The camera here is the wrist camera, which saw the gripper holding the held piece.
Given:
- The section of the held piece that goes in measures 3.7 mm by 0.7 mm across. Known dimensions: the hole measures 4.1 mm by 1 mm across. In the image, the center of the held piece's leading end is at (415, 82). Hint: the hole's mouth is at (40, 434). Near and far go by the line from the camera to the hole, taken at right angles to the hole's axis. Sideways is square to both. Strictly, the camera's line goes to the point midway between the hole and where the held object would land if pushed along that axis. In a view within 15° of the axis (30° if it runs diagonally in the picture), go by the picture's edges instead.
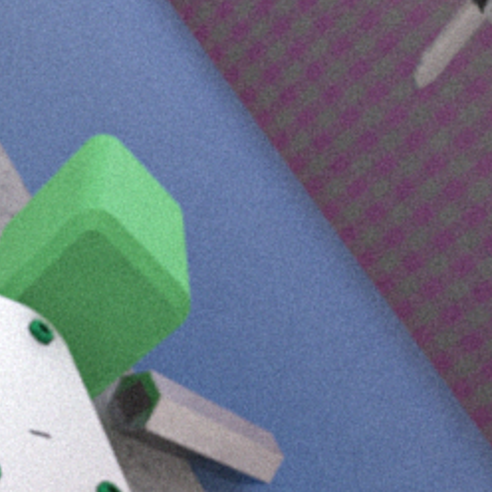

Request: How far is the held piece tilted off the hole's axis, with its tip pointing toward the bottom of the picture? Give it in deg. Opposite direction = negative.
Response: 7
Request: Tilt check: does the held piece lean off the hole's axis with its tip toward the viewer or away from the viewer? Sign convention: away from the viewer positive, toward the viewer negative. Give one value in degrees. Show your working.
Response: If it were straight, the held piece would be seen about 88° from end-on
It's seen about 108° from end-on
Its tail end leans 108 - 88 = 20° away from the viewer, so its tip points toward the viewer
=> -20
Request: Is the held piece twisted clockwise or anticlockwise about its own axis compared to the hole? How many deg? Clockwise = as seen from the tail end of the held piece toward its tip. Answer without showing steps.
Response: 6 degrees anticlockwise
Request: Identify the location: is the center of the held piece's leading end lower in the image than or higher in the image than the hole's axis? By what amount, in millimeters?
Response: 1.1 mm lower
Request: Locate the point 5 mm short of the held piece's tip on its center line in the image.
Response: (454, 36)
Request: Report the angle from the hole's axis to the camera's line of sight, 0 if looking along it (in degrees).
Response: 60
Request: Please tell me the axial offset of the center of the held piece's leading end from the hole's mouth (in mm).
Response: 56.3
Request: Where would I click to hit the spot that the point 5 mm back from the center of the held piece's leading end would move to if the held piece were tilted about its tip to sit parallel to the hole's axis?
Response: (461, 37)
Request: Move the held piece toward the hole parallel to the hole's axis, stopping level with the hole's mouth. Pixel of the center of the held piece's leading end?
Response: (45, 440)
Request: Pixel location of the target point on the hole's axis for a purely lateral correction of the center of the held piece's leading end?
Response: (407, 73)
